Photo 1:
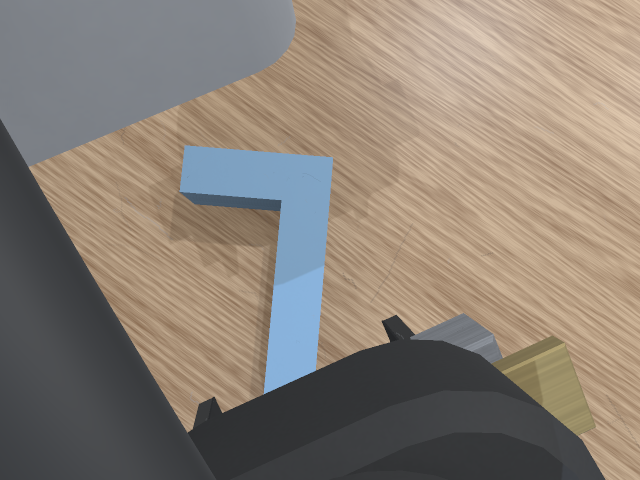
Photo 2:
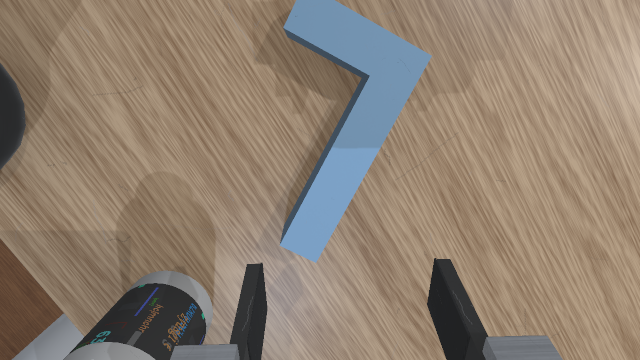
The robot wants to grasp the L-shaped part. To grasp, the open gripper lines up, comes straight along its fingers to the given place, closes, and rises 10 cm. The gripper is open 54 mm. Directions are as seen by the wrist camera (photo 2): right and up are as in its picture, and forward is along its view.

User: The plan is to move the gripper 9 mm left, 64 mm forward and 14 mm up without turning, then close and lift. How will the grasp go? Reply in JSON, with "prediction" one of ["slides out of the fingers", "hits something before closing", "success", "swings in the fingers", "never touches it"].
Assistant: {"prediction": "success"}
